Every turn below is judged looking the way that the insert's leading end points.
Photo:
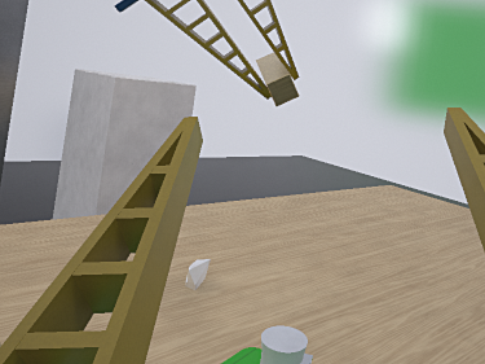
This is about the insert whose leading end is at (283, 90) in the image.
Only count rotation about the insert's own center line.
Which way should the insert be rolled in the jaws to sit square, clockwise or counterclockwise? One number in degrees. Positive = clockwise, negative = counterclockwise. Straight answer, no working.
11

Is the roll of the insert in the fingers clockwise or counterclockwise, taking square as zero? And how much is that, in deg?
counterclockwise, 11°
